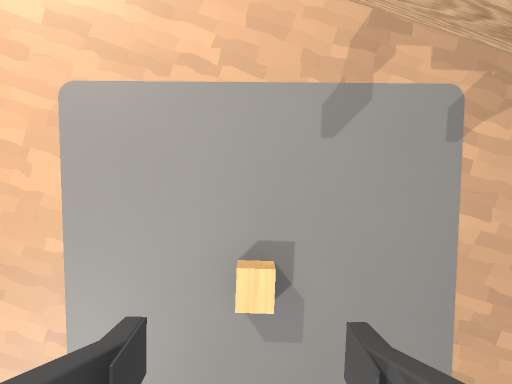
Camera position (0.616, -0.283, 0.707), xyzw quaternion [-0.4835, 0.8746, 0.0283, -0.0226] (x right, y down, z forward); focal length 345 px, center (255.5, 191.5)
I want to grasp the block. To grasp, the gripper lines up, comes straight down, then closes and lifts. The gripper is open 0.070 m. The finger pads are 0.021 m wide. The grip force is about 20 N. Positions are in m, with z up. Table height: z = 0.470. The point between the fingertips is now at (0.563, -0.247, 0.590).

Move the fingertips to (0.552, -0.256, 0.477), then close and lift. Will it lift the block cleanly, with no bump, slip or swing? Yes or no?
Yes
